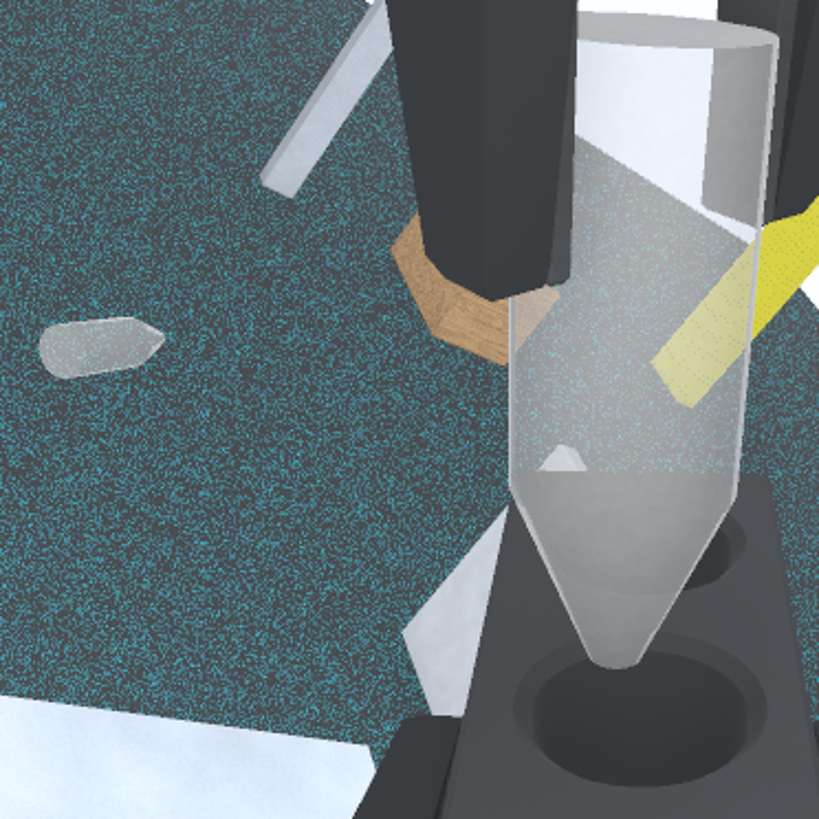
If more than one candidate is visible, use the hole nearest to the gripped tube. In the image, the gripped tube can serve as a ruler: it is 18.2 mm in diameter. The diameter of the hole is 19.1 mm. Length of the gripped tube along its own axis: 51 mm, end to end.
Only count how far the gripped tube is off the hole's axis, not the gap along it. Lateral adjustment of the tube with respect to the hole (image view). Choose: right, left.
Right
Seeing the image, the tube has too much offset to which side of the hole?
The left
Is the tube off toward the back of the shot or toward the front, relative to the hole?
Toward the back
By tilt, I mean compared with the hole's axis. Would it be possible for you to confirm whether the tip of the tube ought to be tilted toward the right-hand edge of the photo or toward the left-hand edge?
It ought to be tilted toward the right-hand edge.
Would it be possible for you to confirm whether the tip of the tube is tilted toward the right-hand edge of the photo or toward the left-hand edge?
It is tilted toward the left-hand edge.
